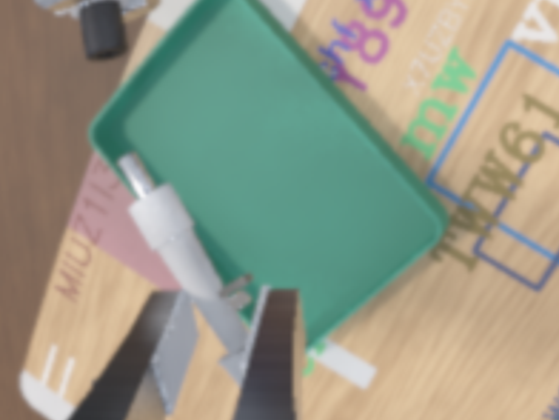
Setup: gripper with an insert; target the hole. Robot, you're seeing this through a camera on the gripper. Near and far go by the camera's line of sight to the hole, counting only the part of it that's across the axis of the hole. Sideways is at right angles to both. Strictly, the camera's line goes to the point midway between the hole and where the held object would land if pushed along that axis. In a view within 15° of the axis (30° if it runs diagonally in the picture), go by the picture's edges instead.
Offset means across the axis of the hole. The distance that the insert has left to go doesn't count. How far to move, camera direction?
4.0 mm toward the camera.

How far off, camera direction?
4.0 mm too far from the camera.

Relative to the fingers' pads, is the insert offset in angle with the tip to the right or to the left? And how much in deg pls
29.8 degrees left

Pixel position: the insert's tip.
x=126, y=157

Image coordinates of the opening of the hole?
x=107, y=54

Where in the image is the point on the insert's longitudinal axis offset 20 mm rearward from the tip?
x=178, y=245

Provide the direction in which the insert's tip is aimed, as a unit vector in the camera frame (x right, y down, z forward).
[-0.50, -0.85, -0.15]

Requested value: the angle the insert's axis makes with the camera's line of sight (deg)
81.1

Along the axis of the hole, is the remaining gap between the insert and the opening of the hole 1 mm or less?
No

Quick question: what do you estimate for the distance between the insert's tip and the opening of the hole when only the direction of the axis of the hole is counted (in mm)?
19.8

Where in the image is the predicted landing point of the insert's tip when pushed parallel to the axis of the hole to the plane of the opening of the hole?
x=107, y=60

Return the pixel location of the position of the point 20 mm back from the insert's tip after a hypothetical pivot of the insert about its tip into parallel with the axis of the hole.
x=149, y=258
